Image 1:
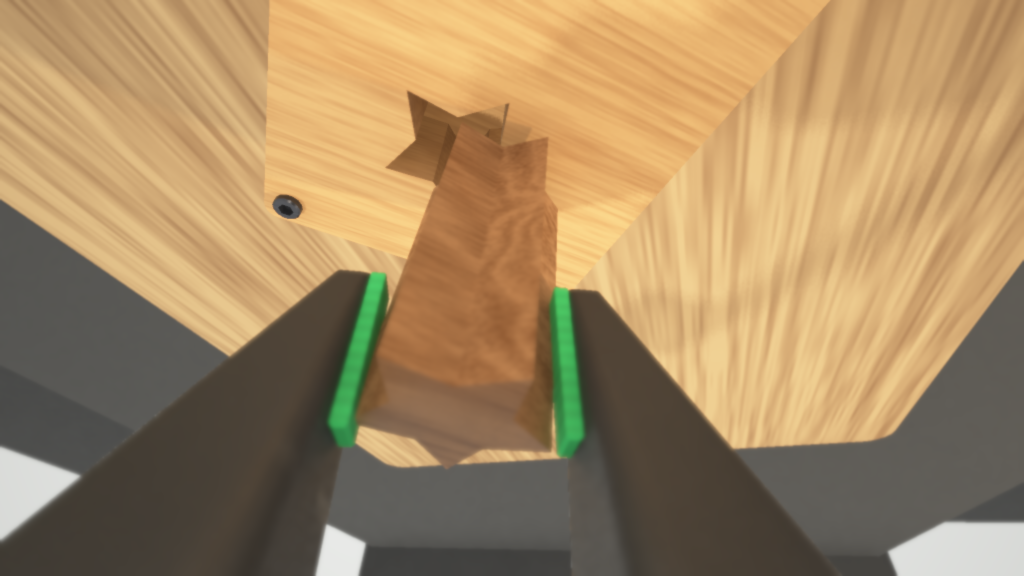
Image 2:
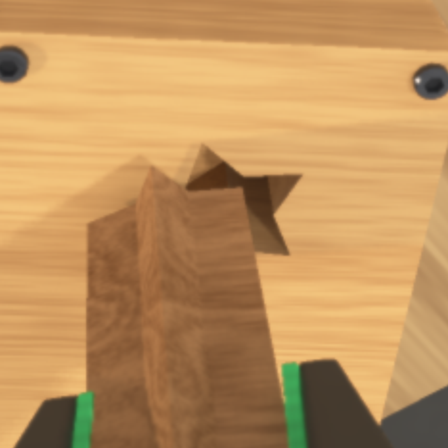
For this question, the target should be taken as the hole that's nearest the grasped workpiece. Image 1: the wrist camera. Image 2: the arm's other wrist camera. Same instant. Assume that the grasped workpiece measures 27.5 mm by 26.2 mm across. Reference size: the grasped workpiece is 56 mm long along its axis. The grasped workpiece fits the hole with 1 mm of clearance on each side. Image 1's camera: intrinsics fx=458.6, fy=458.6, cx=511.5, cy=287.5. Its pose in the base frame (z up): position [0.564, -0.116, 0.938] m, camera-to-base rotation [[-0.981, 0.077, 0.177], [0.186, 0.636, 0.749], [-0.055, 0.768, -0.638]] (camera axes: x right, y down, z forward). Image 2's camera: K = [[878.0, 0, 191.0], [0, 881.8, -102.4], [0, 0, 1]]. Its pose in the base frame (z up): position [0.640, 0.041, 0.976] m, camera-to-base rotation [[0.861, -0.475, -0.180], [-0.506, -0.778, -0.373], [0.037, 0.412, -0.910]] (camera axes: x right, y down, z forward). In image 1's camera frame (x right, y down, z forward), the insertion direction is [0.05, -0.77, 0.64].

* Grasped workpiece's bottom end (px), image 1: (498, 181)
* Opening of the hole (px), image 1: (457, 156)
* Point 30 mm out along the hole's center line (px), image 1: (433, 261)
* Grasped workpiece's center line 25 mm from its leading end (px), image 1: (483, 258)
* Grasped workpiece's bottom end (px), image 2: (170, 222)
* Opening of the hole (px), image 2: (223, 213)
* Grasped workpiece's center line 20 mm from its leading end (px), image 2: (180, 326)
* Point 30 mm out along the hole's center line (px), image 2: (237, 364)
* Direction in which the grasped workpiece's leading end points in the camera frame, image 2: [-0.10, -0.48, 0.87]
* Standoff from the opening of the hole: 0.003 m
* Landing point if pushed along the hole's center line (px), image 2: (169, 211)
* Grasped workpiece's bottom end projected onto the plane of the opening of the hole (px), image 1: (499, 173)
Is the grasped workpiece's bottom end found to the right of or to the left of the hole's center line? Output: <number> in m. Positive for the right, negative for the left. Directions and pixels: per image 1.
0.009
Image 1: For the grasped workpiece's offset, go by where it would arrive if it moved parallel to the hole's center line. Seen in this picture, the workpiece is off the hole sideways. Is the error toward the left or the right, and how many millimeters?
Toward the right, 9 mm
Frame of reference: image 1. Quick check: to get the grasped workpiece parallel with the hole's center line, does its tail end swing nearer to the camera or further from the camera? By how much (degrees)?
5° further
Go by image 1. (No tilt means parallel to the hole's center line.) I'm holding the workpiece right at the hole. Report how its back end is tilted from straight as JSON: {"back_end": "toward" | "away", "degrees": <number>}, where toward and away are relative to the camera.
{"back_end": "toward", "degrees": 5}
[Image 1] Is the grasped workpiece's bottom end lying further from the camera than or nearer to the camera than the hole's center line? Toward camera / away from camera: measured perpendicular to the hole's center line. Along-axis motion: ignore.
Further
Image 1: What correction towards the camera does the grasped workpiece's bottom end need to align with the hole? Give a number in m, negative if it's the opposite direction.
0.002
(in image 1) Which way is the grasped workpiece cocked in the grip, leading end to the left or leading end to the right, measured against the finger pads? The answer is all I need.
Right
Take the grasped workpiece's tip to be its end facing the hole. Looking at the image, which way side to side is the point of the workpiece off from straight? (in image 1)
Right
